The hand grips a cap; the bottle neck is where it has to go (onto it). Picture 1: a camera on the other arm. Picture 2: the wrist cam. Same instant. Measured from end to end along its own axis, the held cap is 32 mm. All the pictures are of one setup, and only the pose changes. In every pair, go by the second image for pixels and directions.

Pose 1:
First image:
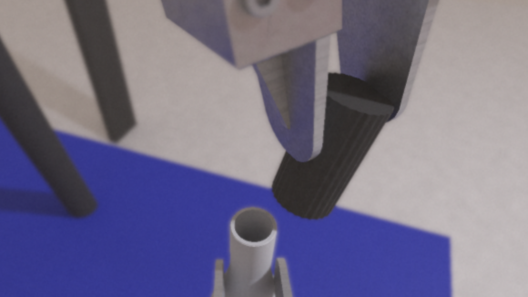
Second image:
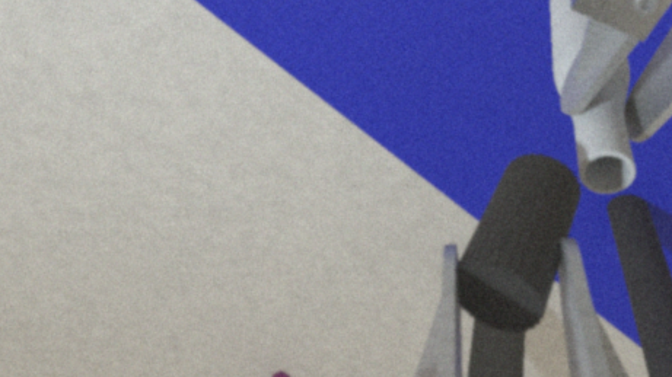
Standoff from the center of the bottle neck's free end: 4.6 mm

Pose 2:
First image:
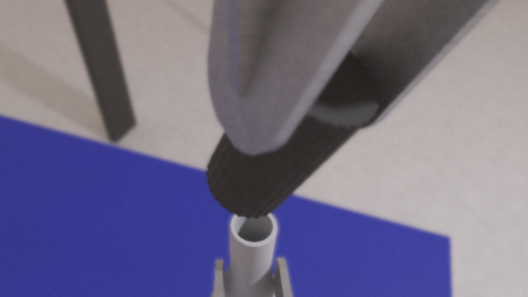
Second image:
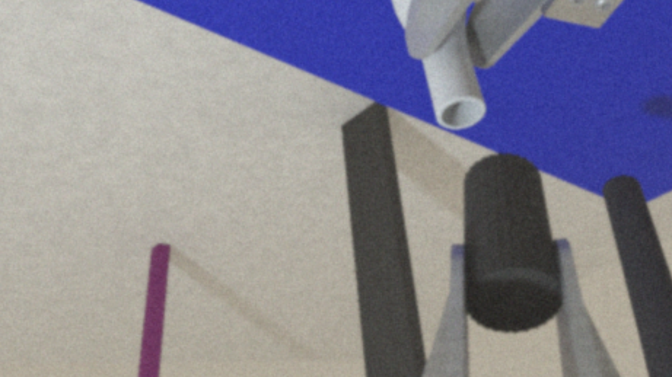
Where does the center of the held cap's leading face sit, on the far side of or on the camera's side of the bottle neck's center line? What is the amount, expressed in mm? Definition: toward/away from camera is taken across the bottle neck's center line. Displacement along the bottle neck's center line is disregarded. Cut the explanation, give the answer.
1.6 mm to the camera's side
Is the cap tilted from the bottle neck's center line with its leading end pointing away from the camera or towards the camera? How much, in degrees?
20° away
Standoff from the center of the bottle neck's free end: 23.2 mm

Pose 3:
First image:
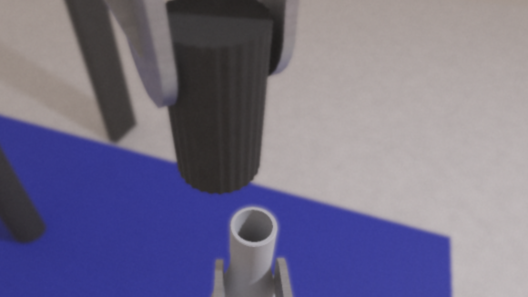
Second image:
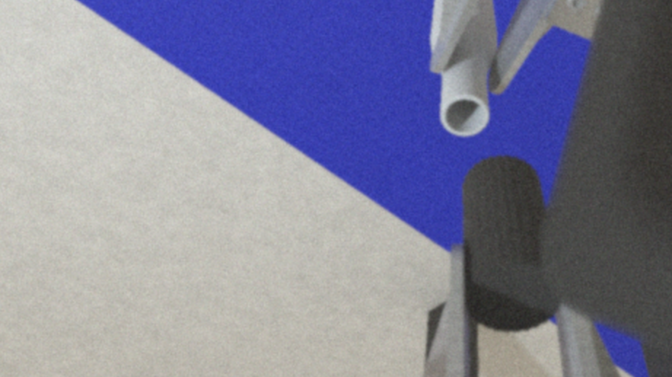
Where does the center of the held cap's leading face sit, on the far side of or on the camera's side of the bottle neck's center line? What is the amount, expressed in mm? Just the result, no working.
3.4 mm to the far side
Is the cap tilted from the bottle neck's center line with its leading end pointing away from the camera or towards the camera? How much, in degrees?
1° away
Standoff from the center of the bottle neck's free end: 25.0 mm

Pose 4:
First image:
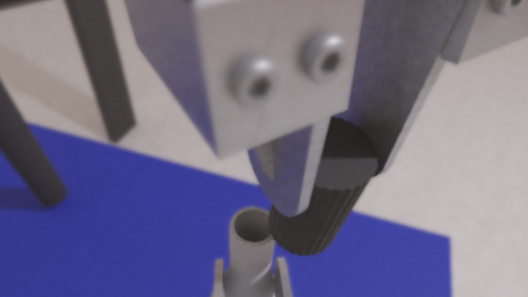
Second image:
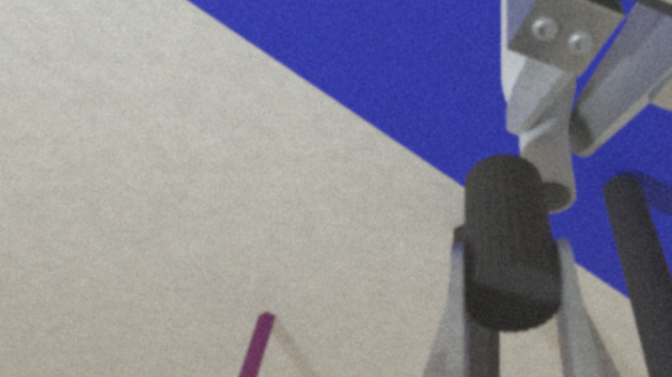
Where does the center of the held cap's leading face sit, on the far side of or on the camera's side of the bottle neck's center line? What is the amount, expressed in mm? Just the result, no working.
7.0 mm to the camera's side
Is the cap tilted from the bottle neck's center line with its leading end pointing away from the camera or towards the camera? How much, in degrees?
8° away
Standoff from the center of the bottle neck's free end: 2.2 mm

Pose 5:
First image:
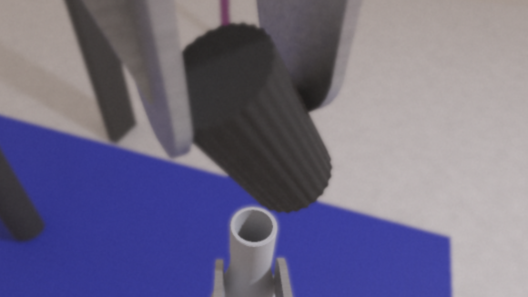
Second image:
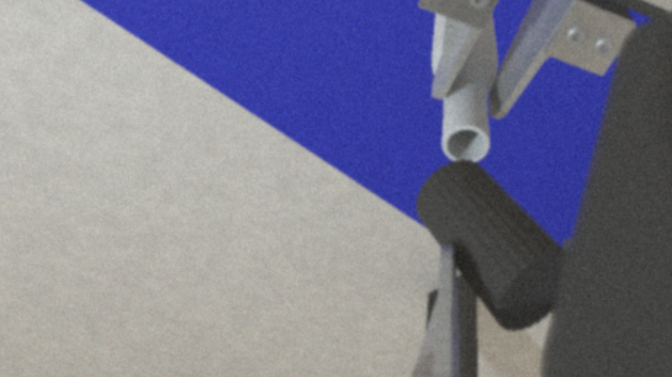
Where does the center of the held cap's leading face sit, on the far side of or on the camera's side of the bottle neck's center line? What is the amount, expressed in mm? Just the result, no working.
6.7 mm to the camera's side
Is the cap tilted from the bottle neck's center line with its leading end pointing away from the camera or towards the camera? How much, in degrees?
2° away
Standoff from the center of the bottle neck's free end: 26.3 mm

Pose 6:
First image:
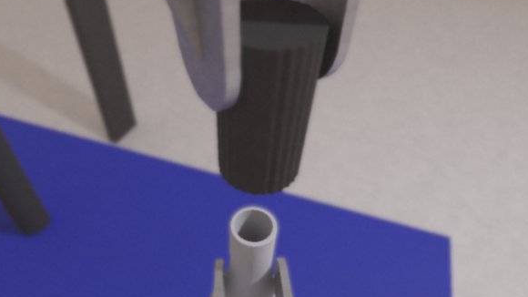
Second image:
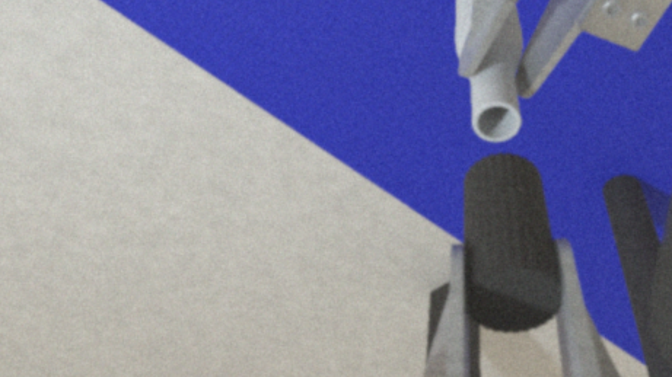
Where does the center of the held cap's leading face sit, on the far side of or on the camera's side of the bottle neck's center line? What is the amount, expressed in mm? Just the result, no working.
0.0 mm
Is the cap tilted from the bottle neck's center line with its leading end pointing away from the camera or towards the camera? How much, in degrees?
0°
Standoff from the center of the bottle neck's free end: 23.9 mm
